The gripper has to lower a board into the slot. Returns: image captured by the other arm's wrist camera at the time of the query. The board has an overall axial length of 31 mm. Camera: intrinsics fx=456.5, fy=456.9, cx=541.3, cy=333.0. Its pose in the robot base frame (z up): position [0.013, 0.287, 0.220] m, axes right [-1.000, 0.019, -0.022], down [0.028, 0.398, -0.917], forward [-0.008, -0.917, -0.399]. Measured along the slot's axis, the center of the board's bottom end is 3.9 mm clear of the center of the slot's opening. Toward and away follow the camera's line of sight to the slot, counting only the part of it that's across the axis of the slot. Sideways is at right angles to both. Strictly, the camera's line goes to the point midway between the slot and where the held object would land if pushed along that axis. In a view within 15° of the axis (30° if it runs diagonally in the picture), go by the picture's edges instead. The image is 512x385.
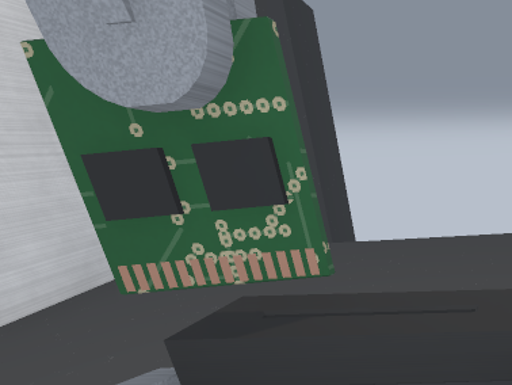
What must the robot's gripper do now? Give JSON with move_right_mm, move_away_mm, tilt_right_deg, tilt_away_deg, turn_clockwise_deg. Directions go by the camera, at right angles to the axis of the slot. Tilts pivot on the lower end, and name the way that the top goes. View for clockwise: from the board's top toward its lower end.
{"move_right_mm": 16.2, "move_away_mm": -11.0, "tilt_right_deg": 1, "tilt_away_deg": -6, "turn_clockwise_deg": 0}
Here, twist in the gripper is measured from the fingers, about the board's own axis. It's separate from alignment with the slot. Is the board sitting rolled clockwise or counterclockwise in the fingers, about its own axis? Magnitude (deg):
0 degrees
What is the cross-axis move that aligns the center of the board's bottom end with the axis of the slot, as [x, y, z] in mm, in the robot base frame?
[-19.5, 1.9, 0.0]
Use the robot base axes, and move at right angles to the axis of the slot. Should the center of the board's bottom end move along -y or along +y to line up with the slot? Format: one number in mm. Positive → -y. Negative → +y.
-1.9
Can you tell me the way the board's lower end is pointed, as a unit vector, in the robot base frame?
[-0.06, 0.08, -0.99]
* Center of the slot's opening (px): [367, 311]
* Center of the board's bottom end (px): [229, 284]
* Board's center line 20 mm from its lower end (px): [180, 130]
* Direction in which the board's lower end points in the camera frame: [0.09, 0.94, 0.33]
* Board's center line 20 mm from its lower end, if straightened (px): [181, 129]
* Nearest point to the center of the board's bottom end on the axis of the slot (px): [362, 284]
